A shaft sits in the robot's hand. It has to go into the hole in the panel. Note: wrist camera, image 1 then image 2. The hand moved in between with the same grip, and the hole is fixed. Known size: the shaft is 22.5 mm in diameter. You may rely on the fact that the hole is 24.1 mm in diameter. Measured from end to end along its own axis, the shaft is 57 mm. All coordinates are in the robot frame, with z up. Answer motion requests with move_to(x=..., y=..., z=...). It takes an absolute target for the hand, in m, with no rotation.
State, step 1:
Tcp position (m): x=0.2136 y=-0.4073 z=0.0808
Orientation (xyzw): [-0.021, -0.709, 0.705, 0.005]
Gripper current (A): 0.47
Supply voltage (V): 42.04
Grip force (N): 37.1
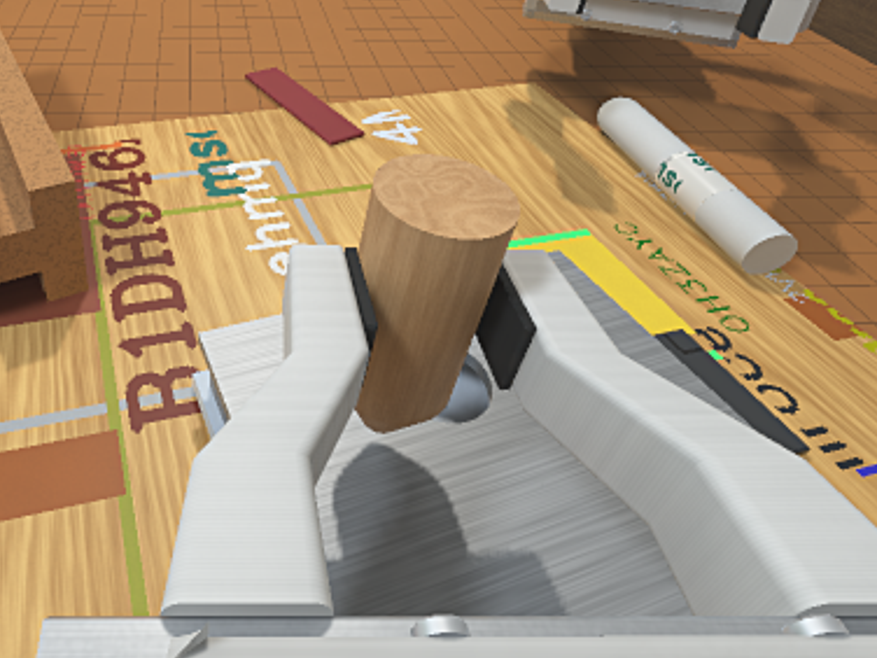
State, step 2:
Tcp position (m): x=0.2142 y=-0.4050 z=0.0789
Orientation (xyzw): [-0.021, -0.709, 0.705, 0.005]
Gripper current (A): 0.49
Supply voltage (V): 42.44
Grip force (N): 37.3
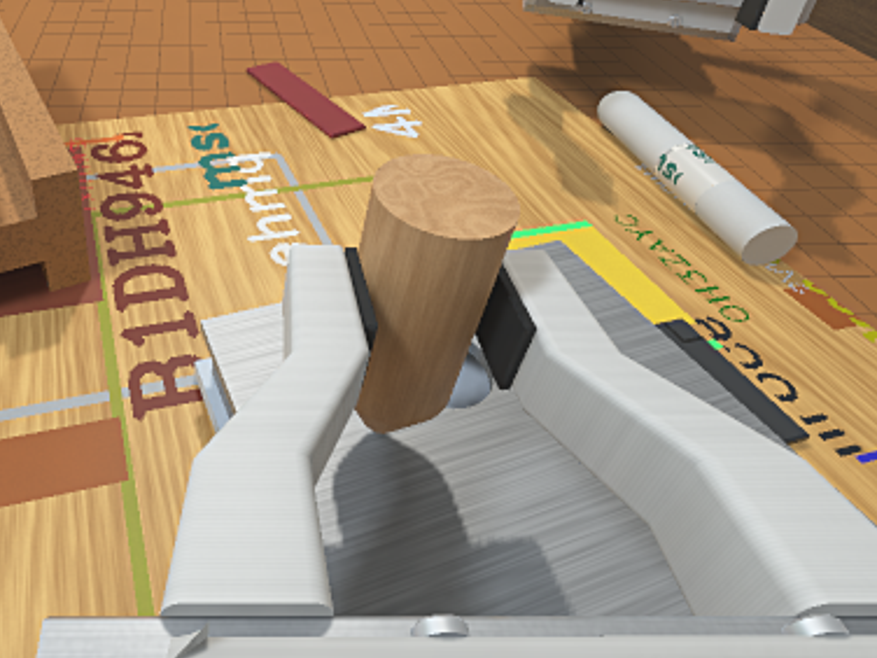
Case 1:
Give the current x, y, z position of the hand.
x=0.2142 y=-0.4050 z=0.0789
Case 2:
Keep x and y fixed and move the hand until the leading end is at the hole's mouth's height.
move_to(x=0.2142, y=-0.4050, z=0.0737)
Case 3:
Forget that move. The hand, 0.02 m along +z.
move_to(x=0.2142, y=-0.4050, z=0.0989)
